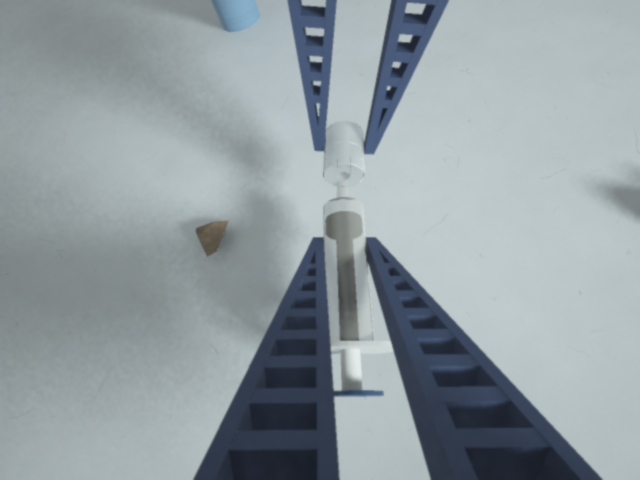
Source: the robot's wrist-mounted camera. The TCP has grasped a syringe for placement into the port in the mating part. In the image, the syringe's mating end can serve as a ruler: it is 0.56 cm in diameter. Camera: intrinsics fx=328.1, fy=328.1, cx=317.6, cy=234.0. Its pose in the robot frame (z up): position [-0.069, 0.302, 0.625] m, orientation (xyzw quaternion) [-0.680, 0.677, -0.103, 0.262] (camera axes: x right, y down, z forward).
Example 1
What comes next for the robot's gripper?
Tilt the syringe's back end 3° left and 3° to the far side, pivoting on its tip. Shift the syringe 0.8 mm right and 5.8 mm to the near side. Then slide it straight in.
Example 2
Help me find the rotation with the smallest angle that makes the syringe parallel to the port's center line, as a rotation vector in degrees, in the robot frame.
[0, -2, -3]
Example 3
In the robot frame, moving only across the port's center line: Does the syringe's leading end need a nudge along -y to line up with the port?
Yes
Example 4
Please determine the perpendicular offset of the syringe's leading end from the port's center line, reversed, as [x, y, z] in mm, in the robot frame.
[-0.5, -1.7, 5.6]
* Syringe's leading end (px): (341, 183)
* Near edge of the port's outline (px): (343, 172)
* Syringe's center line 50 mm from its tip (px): (346, 287)
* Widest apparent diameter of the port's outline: 13 px
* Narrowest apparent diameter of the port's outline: 8 px
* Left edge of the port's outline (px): (336, 176)
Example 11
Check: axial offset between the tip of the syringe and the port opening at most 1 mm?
Yes
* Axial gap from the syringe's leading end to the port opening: 0.3 mm
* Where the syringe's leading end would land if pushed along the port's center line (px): (341, 183)
